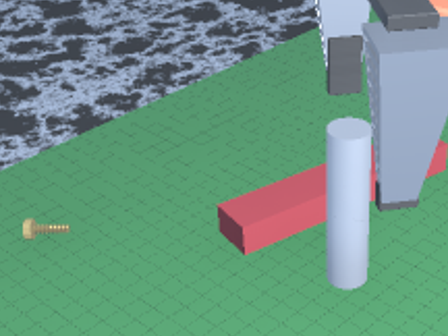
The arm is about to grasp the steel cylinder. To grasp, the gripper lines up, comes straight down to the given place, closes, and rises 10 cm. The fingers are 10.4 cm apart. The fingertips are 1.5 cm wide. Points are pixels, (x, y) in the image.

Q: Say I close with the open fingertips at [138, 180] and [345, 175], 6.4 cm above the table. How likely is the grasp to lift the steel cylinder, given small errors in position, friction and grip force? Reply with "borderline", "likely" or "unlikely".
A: unlikely
